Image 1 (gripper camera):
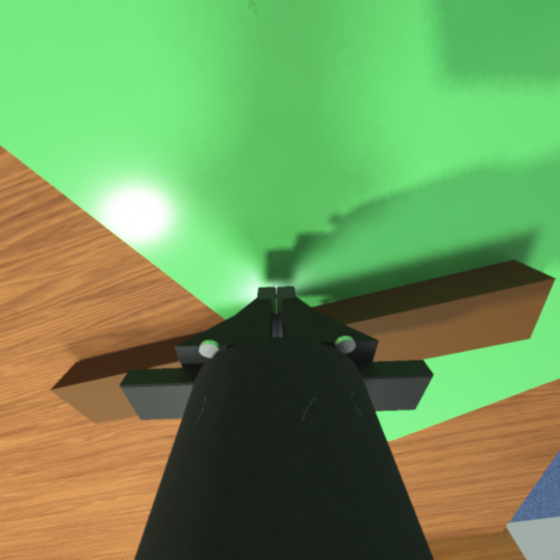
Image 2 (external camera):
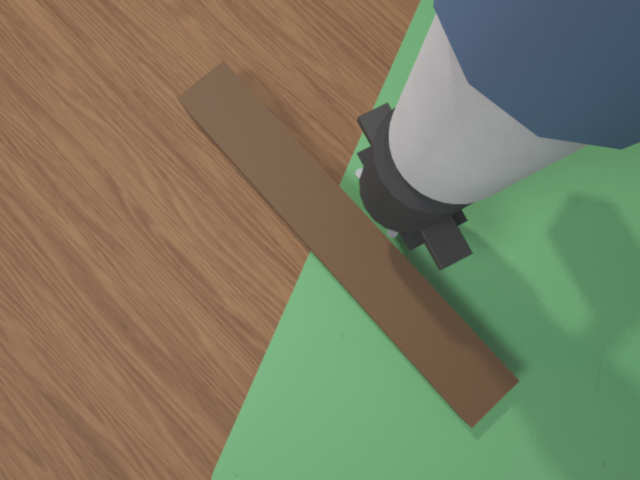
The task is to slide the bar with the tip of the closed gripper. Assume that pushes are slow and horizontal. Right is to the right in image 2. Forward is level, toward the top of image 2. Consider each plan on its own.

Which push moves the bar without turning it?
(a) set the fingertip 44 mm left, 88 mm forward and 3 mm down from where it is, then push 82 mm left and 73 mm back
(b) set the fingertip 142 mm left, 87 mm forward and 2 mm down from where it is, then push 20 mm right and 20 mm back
(b)

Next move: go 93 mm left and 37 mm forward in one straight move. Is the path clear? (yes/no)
no

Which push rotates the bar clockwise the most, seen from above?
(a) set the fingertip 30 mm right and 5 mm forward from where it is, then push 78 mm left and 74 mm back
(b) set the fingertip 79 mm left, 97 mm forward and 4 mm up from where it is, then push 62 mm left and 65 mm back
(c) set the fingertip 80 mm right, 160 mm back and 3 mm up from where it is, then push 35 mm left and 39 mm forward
(a)

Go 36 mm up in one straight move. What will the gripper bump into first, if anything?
Nothing

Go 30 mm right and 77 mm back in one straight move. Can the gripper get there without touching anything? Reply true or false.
false

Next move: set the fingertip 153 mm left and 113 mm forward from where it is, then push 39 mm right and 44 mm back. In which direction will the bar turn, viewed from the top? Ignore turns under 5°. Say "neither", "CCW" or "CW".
neither

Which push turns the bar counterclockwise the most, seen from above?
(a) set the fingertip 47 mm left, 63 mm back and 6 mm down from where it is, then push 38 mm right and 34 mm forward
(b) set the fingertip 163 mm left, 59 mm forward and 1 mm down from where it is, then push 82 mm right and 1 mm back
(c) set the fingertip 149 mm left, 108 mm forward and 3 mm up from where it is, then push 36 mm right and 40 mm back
(a)

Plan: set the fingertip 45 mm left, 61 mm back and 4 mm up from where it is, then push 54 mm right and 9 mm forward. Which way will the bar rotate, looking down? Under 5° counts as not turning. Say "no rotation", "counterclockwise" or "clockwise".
counterclockwise

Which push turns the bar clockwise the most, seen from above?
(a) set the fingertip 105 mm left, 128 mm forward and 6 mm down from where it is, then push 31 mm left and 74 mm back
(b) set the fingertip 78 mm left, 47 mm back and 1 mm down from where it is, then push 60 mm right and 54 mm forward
(b)

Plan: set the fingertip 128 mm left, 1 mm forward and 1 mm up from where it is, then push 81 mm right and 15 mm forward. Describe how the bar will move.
It slides, and turns clockwise by about 15° (seen from above).
